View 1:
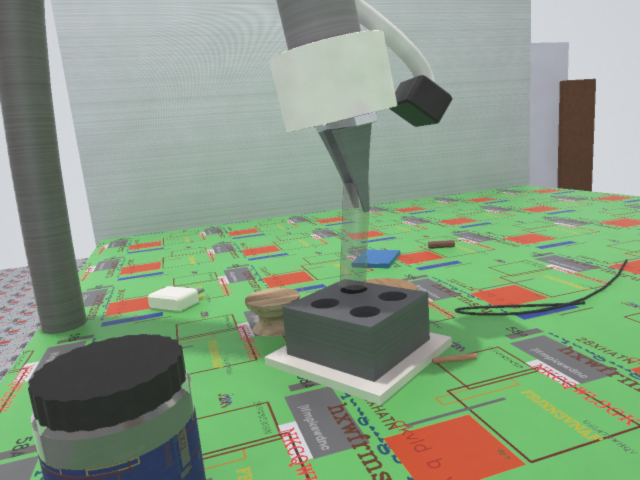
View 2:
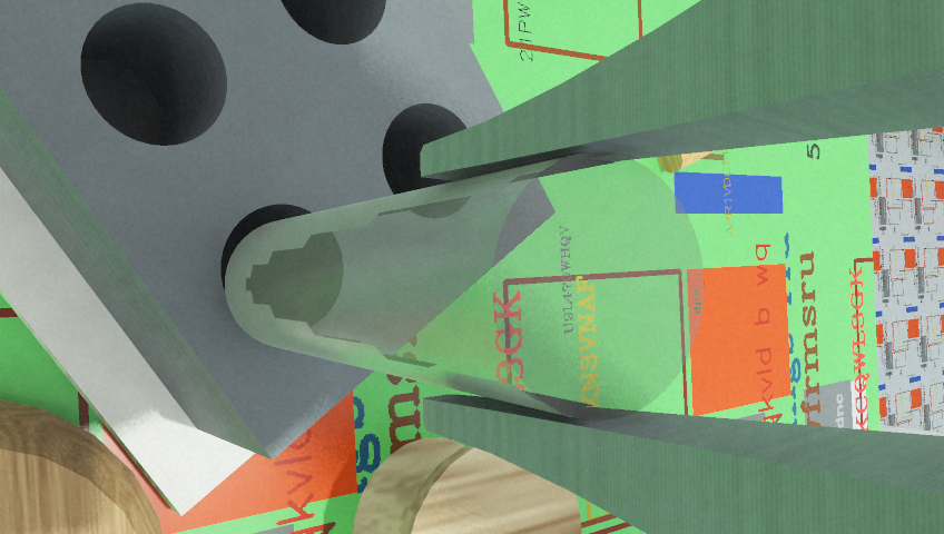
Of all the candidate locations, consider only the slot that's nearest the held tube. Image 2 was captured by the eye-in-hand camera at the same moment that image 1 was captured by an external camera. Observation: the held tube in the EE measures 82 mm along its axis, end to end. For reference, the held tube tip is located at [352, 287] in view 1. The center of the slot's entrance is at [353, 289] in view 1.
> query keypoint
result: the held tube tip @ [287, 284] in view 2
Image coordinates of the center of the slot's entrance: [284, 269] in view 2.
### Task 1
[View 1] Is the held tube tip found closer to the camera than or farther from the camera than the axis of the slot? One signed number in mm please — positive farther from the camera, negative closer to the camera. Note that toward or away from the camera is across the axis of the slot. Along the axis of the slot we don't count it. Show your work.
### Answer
View 1: leading end at [352, 287], slot at [353, 289]
View 2: leading end at [287, 284], slot at [284, 269]
Let g be the gap along the axis, d the offset away from view 1's camera, and s the offset to the right in view 1
s ≈ -0.7 mm
In view 1 it looks 1.9 mm out along the axis: 0.95 g + 0.31 d = 1.9
In view 2 it looks 2.5 mm across the axis (down is positive): 0.93 d - 0.36 s = 2.5
Solving: g = 1.2 mm, d = 2.4 mm
=> 2.4
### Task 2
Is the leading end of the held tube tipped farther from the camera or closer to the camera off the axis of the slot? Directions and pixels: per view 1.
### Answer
Closer
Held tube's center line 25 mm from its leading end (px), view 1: [353, 256]
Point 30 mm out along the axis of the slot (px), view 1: [351, 252]
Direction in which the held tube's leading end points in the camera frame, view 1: [-0.03, 0.98, 0.17]
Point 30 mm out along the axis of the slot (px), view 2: [375, 263]
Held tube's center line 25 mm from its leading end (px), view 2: [343, 284]
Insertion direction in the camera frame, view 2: [-0.59, 0.02, 0.81]
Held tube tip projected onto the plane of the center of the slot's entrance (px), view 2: [284, 284]
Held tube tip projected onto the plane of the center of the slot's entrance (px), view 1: [352, 288]
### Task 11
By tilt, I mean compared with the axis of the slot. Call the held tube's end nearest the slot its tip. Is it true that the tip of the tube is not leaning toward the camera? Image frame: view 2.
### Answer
Yes
